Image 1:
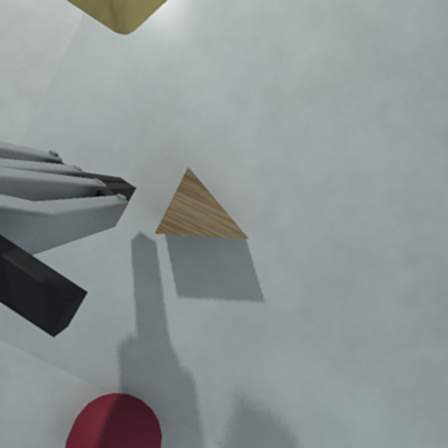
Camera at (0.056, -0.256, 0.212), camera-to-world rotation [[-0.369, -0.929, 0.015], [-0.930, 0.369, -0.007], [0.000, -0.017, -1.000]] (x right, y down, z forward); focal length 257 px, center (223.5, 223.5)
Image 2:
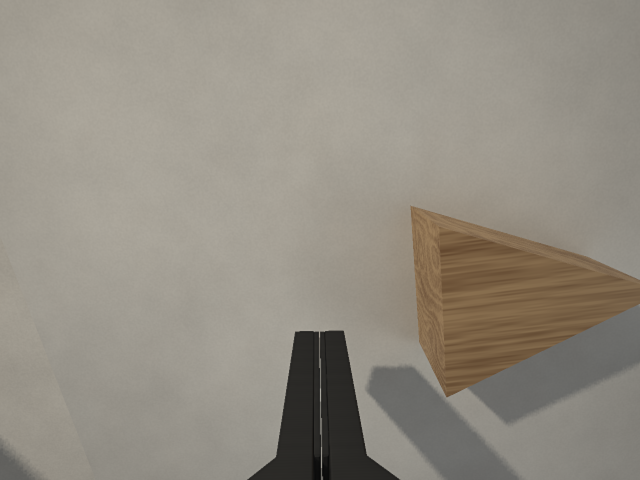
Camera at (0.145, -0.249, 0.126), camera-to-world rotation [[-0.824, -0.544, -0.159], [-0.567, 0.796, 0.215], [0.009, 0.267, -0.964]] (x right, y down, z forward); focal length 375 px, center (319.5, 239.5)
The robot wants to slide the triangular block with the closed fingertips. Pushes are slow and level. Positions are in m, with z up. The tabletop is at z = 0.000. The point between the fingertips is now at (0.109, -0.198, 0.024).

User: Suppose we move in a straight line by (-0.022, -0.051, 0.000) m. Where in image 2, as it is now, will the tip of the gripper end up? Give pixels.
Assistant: (483, 256)

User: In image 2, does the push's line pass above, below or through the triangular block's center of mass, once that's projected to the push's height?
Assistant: Above it

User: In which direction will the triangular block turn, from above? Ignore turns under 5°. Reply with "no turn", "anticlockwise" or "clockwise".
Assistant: clockwise
